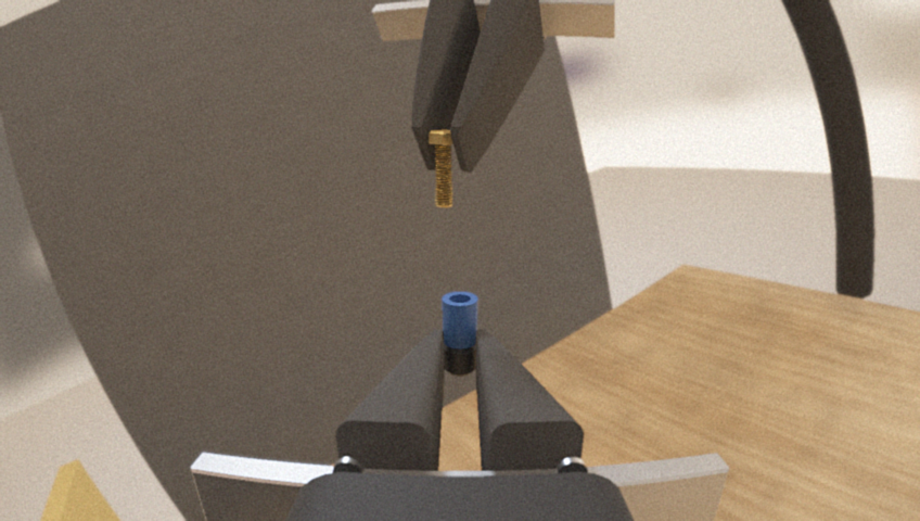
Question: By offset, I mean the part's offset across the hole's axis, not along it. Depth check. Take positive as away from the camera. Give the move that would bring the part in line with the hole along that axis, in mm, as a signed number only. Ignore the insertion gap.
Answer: -8.2
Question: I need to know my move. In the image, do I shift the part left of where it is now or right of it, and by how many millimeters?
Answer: Right of it, 4.4 mm
